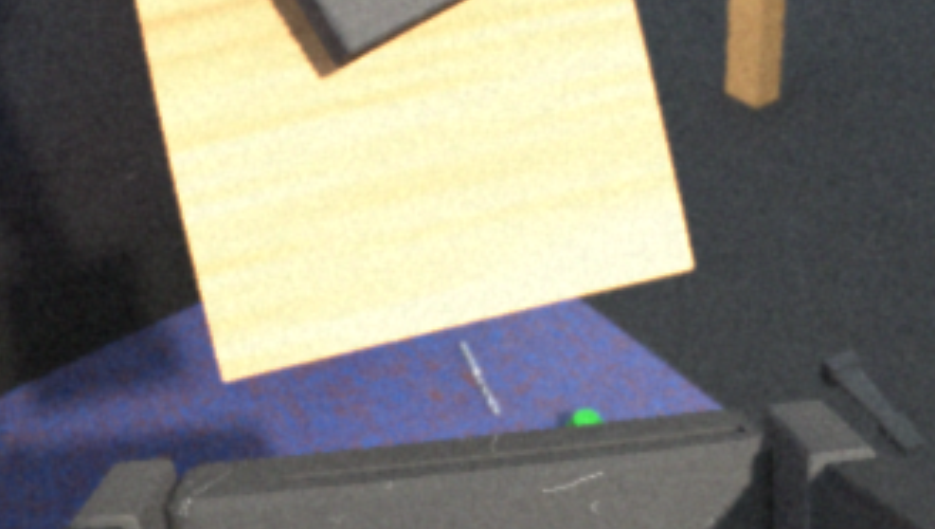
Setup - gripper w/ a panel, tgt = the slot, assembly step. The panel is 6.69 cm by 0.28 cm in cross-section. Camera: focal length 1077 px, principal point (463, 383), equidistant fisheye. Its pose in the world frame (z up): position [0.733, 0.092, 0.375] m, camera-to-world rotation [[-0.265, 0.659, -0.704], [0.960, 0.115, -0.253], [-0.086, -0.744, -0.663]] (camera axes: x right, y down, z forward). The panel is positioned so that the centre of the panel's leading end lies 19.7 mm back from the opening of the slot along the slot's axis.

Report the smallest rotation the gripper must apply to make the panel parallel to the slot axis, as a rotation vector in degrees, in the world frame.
[-9, 4, -4]
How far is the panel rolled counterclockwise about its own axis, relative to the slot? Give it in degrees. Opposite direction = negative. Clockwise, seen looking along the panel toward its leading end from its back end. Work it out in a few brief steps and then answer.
Across its leading end, its midline runs from (225, 380) to (688, 268)
Matched to the slot, that would run from (227, 378) to (695, 268)
So it's rolled about 5° counterclockwise
Final answer: 5
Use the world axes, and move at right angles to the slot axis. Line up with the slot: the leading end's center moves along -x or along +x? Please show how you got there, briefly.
Move right ≈ 6.0 mm, along [-0.30, 0.95, -0.01]
Move to the far side ≈ 0.5 mm, along [-0.85, -0.27, -0.46]
x: 6.0 × -0.3 + 0.5 × -0.85 = -2.2 mm
Final answer: -x
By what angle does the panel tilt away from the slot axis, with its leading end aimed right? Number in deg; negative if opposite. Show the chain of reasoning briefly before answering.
Leading end at (463, 322)
30 mm back along its center line: (414, 108)
If it were straight, that would be at (443, 101)
The difference has a component of 30.7 px left
At about 7.45 px/mm, that's 30.7 / 7.45 = 4.1 mm
Its back end leans asin(4.1 / 30) = 8° that way, so its leading end points right
Final answer: 8
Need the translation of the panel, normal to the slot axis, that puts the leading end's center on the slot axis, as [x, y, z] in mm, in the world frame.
[-2.2, 5.5, -0.3]
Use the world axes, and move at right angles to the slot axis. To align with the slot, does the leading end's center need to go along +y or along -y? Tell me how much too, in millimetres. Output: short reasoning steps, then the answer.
Move right ≈ 6.0 mm, along [-0.30, 0.95, -0.01]
Move to the far side ≈ 0.5 mm, along [-0.85, -0.27, -0.46]
y: 6.0 × 0.95 + 0.5 × -0.27 = 5.6 mm
Final answer: 5.6 mm +y
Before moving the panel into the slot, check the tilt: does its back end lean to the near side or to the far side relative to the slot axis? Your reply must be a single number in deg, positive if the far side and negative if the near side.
6
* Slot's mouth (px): (517, 454)
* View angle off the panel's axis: 85 degrees
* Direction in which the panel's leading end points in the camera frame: [0.22, 0.96, 0.14]
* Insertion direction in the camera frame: [0.09, 0.96, 0.25]
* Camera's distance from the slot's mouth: 15.3 cm
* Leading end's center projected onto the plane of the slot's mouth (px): (475, 459)
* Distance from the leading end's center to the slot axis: 6.0 mm
